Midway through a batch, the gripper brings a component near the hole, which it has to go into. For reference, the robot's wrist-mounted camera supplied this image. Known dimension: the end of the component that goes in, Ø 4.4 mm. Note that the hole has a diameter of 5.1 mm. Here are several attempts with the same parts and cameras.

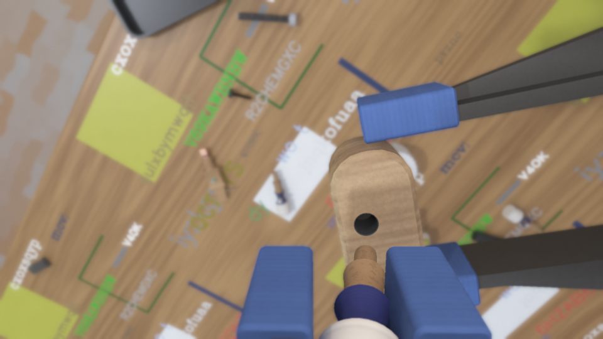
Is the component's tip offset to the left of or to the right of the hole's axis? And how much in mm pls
left, 2 mm
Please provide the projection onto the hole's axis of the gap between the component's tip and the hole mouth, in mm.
8 mm

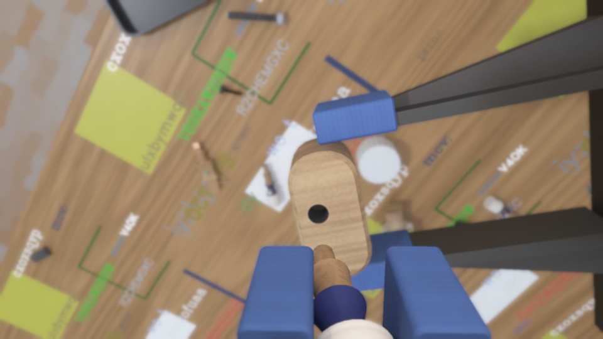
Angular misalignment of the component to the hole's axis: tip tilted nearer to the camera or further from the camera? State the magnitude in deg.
0.0°
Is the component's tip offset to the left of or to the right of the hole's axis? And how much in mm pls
right, 1 mm
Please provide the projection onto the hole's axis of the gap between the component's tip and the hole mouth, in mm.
23 mm

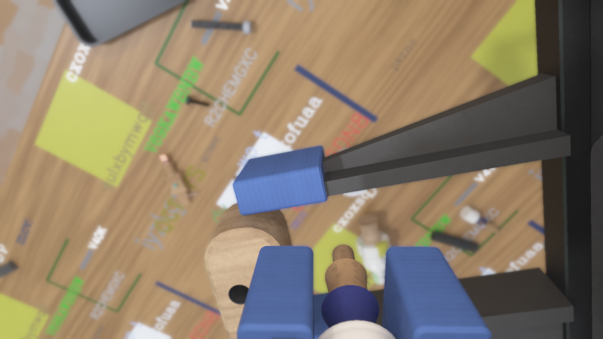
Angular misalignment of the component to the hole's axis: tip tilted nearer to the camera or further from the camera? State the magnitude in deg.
further, 1.4°
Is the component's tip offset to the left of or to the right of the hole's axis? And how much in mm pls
right, 21 mm
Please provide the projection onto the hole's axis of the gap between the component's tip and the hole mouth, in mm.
7 mm

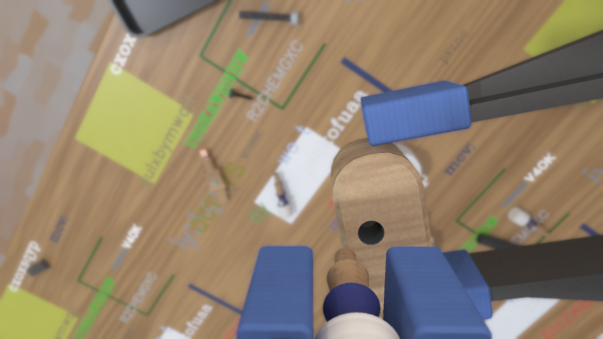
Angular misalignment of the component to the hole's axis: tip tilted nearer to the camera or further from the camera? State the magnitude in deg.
further, 2.1°
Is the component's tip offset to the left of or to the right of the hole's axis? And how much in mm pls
left, 6 mm
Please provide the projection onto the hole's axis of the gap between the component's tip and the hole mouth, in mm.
2 mm

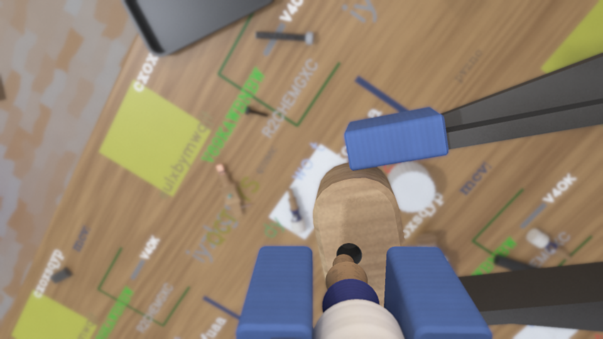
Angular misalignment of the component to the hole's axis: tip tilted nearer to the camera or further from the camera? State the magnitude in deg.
further, 5.9°
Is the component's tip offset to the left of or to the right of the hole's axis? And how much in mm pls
left, 1 mm
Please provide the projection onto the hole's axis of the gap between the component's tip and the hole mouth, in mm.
3 mm

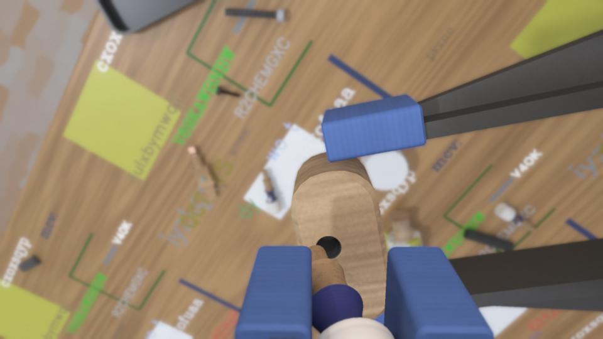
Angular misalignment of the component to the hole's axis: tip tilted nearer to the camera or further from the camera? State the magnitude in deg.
further, 0.4°
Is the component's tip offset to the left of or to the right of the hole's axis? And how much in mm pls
left, 3 mm
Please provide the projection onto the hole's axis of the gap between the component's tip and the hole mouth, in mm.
3 mm

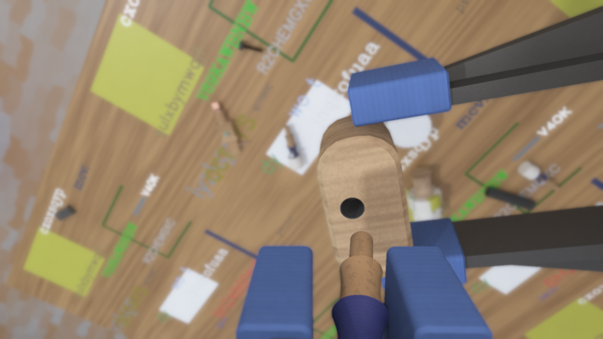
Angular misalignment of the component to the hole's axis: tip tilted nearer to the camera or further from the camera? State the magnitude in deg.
nearer, 6.6°
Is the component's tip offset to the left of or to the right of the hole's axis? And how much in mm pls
right, 1 mm
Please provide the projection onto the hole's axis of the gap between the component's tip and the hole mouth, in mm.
10 mm

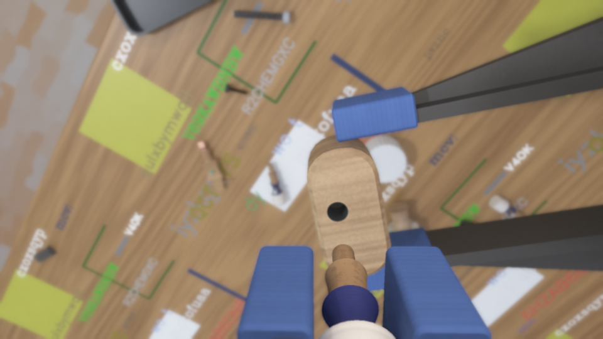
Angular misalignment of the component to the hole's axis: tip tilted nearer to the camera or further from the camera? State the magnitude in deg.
0.0°
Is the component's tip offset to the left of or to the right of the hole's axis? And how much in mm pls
0 mm
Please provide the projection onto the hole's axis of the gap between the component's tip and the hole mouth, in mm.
22 mm
